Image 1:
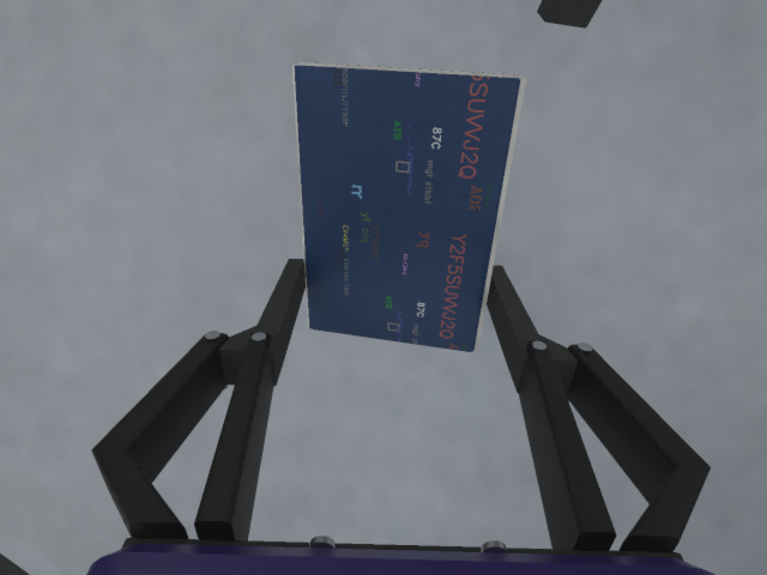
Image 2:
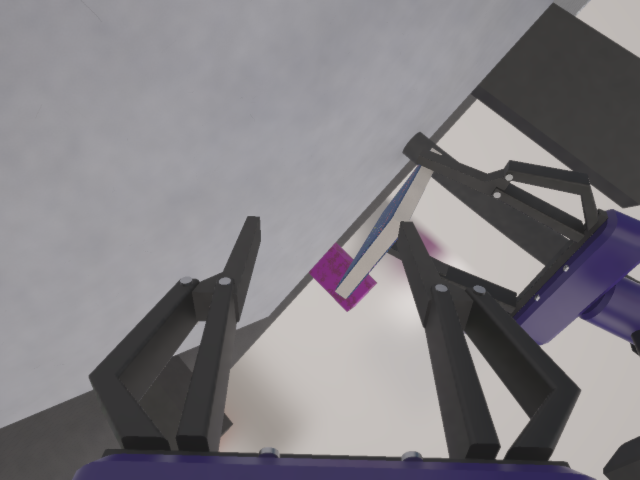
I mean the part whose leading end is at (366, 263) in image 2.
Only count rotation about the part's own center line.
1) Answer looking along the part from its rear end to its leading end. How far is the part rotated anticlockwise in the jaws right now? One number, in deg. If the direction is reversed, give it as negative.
10
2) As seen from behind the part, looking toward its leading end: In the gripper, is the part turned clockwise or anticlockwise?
anticlockwise
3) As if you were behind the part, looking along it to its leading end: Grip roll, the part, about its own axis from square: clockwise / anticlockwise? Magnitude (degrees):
anticlockwise, 10 degrees
